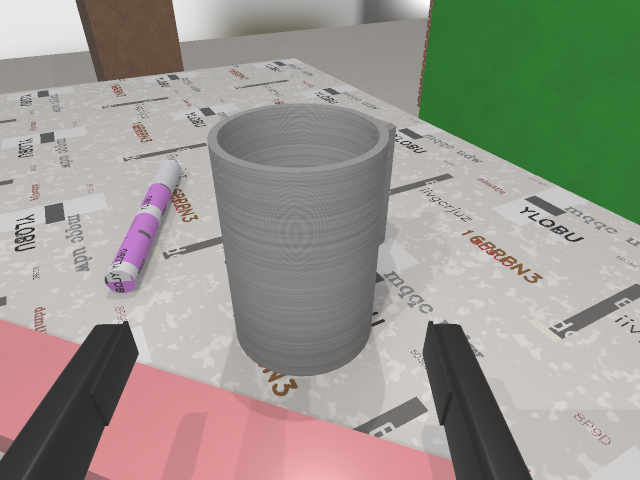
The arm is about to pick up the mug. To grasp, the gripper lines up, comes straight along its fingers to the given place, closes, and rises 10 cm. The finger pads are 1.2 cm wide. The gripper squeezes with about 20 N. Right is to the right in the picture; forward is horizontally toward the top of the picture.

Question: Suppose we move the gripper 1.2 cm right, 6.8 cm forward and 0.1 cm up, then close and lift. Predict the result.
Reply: A finger hits the mug on the way in.

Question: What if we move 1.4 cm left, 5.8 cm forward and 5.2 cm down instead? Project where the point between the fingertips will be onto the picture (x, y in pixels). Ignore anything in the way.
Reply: (262, 319)

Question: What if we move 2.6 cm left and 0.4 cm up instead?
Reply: (175, 325)

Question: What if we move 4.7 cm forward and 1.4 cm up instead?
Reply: (288, 198)

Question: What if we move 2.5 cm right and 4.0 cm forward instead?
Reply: (365, 245)

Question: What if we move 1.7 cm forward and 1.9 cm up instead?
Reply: (280, 238)

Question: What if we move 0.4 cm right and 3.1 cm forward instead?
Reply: (298, 262)

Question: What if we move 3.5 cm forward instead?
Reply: (287, 255)

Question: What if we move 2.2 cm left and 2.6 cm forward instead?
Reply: (213, 271)
